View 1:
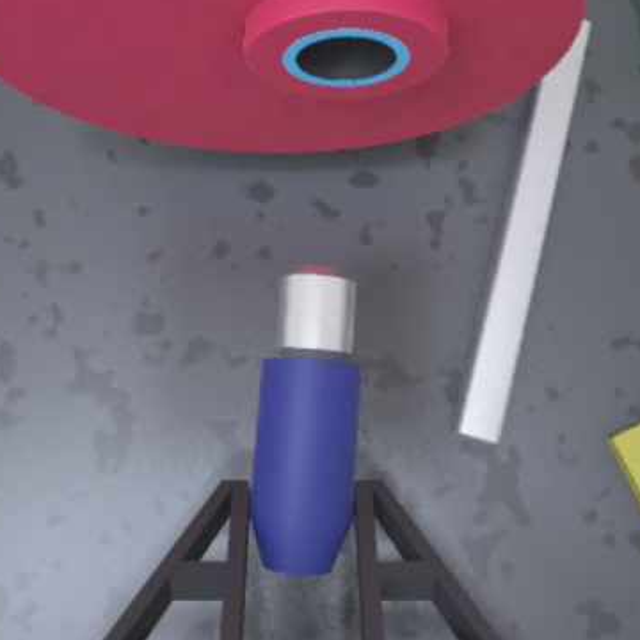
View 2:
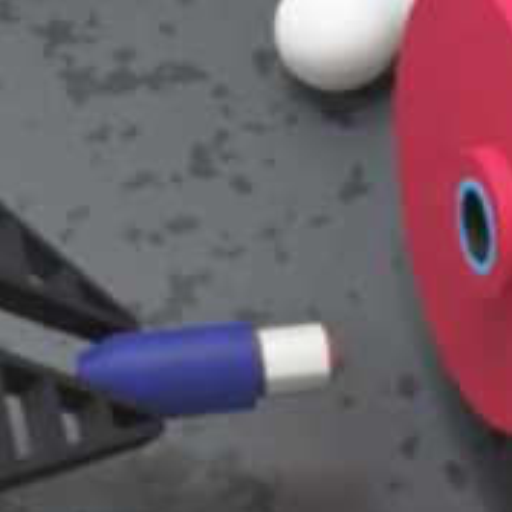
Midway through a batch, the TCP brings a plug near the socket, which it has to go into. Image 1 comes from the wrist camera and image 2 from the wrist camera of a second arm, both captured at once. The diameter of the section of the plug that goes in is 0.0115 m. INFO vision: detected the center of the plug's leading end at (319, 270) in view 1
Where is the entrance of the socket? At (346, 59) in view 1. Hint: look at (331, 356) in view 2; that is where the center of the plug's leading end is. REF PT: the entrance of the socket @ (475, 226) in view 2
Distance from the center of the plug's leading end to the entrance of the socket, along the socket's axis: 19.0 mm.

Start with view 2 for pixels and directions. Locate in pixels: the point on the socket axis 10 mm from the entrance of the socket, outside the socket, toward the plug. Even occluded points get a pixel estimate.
(415, 235)
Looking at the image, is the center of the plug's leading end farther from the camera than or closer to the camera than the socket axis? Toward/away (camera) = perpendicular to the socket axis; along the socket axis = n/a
Farther
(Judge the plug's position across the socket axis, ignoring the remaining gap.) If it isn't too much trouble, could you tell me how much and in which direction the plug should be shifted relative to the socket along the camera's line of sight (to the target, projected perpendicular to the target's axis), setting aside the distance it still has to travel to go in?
28.1 mm toward the camera
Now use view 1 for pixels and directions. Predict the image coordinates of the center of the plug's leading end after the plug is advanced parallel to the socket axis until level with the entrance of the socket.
(318, 152)
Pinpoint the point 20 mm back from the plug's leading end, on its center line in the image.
(309, 404)
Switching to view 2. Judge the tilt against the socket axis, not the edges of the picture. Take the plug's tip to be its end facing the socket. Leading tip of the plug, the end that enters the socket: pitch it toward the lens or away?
Away
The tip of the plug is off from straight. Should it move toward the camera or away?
away
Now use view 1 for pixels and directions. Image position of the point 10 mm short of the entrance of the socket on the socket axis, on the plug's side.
(347, 138)
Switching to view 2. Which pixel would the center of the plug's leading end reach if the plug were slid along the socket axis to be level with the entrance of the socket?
(437, 338)
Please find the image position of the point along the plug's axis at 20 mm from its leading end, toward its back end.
(214, 369)
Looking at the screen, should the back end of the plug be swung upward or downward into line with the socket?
downward
